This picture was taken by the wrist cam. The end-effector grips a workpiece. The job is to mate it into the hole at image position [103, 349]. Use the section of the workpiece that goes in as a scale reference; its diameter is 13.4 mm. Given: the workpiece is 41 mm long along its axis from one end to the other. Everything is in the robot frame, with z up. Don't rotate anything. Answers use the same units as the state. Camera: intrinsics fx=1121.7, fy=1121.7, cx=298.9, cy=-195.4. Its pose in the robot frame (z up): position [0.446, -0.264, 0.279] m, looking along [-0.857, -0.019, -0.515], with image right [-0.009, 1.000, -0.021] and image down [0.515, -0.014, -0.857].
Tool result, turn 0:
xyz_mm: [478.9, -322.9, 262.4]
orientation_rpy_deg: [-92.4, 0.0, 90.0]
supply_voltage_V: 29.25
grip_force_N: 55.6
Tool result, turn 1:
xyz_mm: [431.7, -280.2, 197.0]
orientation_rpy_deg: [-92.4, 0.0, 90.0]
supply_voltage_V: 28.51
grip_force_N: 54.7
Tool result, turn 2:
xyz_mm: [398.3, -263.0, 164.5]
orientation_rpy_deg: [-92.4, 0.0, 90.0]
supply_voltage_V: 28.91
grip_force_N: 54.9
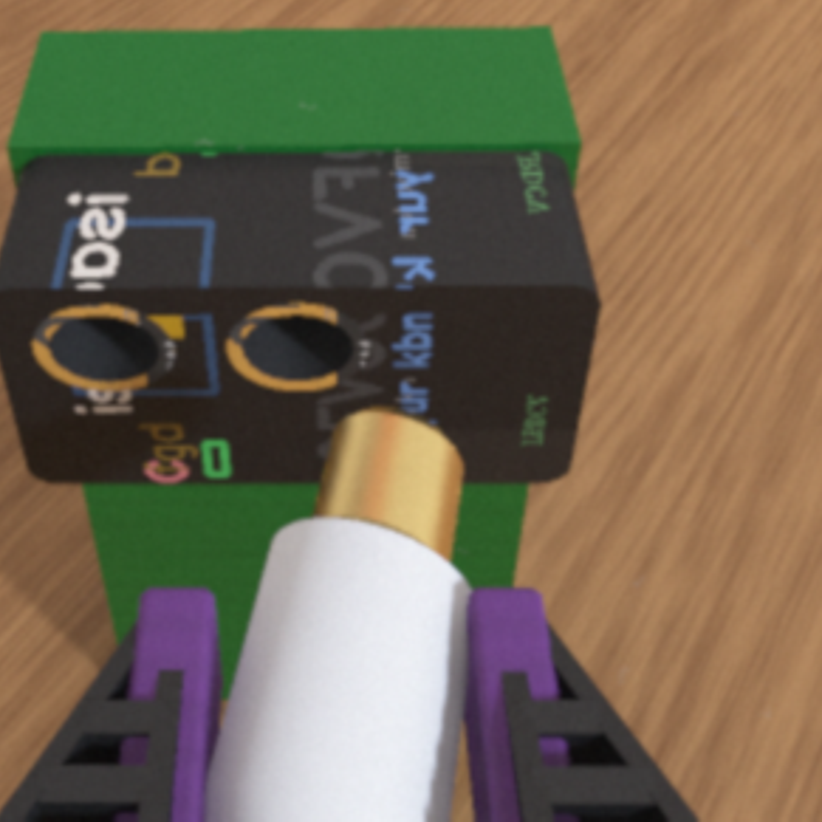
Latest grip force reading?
54.9 N
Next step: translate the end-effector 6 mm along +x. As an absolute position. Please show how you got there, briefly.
Now at [398.3, -263.0, 164.5]
Move by [6.0, 0.0, 0.0]
x: 398.3 + 6.0 = 404.3
y: -263.0 + 0.0 = -263.0
z: 164.5 + 0.0 = 164.5
Answer: [404.3, -263.0, 164.5]
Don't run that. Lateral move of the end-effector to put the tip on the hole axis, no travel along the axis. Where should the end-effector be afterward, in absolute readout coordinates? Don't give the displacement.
[398.3, -297.9, 151.4]
